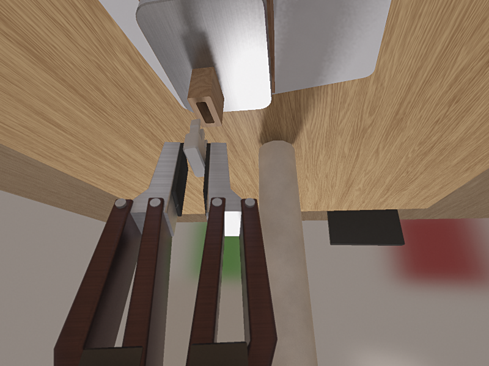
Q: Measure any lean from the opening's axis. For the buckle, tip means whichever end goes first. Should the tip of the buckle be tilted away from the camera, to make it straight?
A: No
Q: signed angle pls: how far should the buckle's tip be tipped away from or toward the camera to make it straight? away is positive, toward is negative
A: -19.3°
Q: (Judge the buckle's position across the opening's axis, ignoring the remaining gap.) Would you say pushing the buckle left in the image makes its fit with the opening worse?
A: Yes
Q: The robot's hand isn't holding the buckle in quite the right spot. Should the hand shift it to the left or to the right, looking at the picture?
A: It should shift it to the right.
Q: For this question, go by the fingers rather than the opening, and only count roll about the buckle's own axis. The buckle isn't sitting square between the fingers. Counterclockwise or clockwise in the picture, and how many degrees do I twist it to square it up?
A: Clockwise, 12.5°
